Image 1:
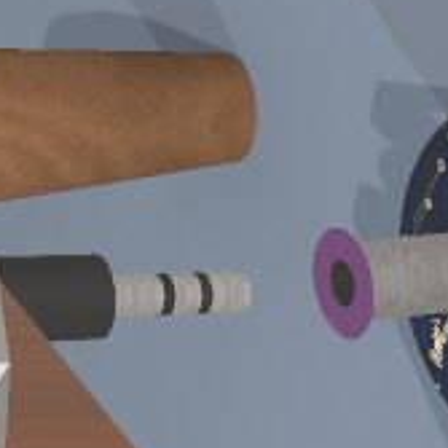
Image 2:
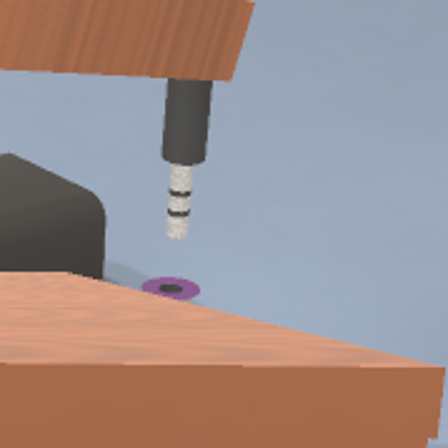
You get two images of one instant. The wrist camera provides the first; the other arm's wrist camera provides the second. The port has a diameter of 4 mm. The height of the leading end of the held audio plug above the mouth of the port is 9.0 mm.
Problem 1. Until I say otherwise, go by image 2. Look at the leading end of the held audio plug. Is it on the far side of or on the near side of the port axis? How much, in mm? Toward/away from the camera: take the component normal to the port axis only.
0.4 mm to the far side
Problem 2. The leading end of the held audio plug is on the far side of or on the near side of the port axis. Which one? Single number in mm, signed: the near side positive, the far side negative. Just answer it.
-0.4
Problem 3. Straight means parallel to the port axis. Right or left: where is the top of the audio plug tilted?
right
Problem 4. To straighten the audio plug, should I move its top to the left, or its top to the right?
Top to the left
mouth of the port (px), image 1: (342,283)
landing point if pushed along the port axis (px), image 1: (339,281)
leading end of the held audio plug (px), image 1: (246,291)
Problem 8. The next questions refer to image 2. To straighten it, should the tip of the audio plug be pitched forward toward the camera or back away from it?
The tip should be pitched forward toward the camera.
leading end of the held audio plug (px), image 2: (176,236)
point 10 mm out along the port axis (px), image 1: (239,294)
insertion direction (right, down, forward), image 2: [-0.01, 0.93, 0.37]
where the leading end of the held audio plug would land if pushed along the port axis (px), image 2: (173,288)
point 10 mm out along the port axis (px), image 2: (173,231)
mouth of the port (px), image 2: (170,288)
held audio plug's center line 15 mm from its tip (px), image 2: (183,151)
